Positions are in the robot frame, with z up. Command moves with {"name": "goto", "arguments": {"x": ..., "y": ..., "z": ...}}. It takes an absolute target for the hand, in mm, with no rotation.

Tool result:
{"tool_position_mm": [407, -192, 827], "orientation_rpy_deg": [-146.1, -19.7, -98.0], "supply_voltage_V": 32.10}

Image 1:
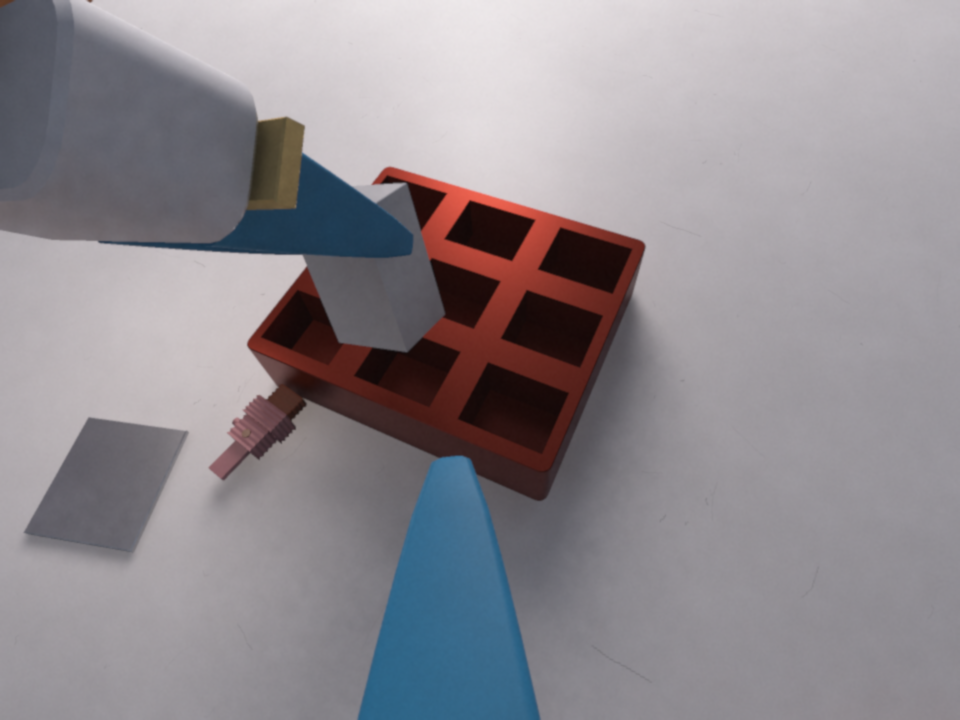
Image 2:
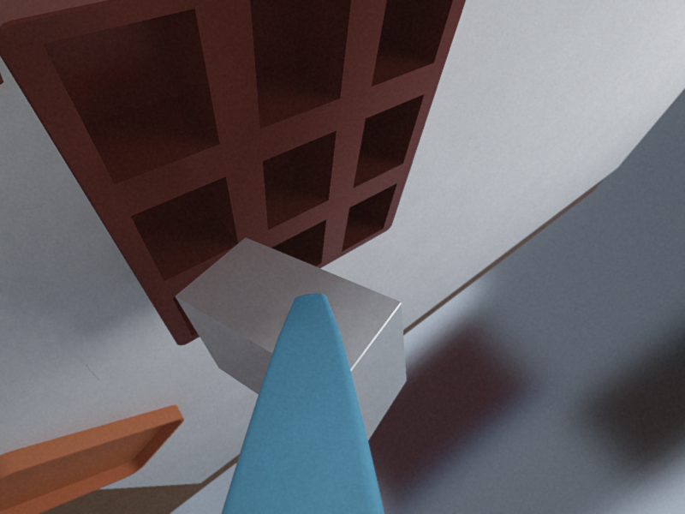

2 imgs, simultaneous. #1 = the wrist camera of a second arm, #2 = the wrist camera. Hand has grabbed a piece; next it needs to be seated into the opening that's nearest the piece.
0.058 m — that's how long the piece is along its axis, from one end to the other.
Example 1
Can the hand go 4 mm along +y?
{"name": "goto", "arguments": {"x": 407, "y": -188, "z": 827}}

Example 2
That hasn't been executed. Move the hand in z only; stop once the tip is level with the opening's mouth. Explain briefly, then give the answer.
Now at [407, -192, 827]
Move by [0, 0, -34]
x: 407 + 0 = 407
y: -192 + 0 = -192
z: 827 - 34 = 793
=> {"name": "goto", "arguments": {"x": 407, "y": -192, "z": 793}}
